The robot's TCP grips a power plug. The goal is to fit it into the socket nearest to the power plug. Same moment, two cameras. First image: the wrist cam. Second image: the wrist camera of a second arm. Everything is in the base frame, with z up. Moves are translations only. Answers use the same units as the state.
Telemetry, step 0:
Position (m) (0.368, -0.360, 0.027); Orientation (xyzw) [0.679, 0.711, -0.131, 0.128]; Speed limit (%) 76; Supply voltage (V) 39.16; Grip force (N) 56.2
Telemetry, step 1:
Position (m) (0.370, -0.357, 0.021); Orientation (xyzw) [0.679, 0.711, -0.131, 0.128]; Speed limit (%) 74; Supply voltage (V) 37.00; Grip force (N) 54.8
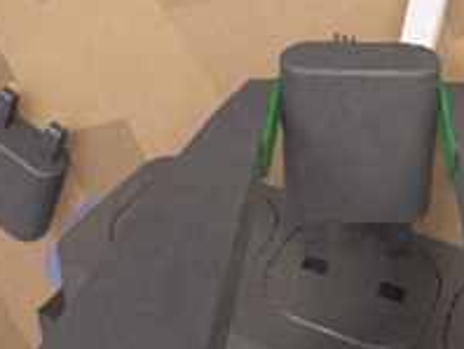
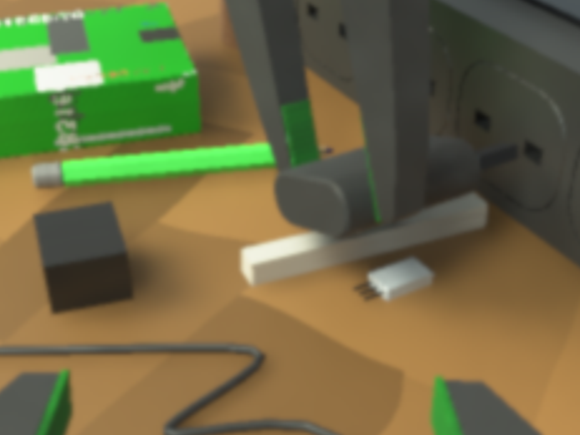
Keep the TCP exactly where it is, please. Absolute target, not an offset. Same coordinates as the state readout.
(0.370, -0.357, 0.021)
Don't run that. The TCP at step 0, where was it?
(0.368, -0.360, 0.027)
